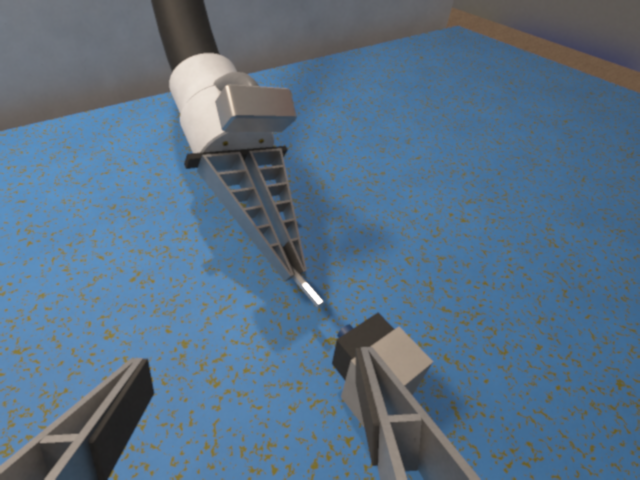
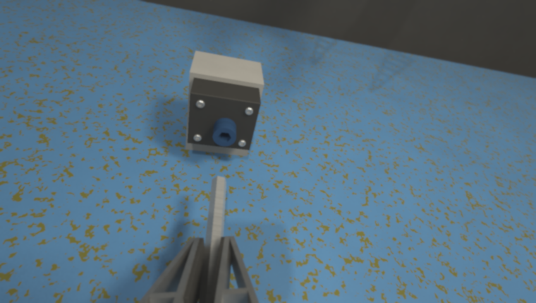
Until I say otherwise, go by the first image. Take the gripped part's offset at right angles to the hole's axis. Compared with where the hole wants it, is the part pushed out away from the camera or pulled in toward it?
Pushed out

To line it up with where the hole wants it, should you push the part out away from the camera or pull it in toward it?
Pull in

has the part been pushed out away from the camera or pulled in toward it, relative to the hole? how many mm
pushed out away from the camera, 3.7 mm

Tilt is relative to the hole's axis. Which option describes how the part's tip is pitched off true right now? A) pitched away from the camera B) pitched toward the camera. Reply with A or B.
B

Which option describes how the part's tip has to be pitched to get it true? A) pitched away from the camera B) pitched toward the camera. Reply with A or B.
A
